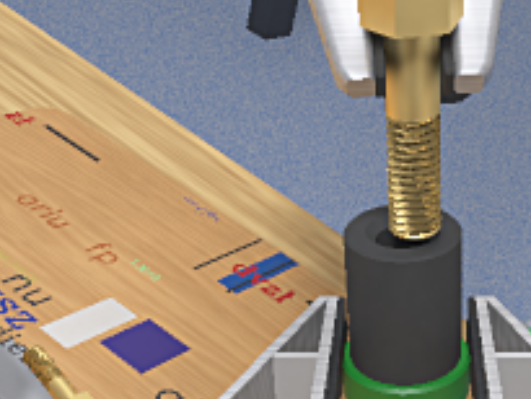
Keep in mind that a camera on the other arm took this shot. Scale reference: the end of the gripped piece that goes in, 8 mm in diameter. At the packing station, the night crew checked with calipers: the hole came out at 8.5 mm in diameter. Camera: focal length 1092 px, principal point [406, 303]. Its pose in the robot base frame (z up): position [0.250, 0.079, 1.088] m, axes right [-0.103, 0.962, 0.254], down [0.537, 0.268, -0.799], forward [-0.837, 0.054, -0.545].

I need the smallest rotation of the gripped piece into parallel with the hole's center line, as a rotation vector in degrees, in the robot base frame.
[0, 0, 0]
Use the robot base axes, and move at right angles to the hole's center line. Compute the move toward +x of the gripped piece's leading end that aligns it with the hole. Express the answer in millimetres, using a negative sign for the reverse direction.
-3
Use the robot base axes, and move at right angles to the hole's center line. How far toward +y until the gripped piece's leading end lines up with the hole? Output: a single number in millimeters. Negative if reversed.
-2
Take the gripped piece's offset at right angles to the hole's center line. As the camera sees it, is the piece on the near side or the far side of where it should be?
the near side
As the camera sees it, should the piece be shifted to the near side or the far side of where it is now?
the far side
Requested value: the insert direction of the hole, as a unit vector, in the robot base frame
[0.00, 0.27, -0.96]
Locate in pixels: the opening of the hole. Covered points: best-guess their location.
[402, 229]
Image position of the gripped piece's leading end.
[414, 227]
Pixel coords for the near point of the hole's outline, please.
[403, 243]
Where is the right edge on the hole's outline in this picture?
[430, 229]
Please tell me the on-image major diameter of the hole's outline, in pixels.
55 px
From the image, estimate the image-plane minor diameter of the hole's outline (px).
26 px
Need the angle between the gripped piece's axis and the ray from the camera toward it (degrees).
61°
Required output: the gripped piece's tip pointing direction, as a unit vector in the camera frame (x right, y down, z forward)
[0.02, 0.84, 0.54]
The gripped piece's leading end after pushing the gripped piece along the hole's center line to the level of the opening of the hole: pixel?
[415, 241]
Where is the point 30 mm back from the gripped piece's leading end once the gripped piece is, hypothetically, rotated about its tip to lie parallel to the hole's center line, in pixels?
[411, 31]
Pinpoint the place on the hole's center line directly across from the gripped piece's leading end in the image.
[402, 216]
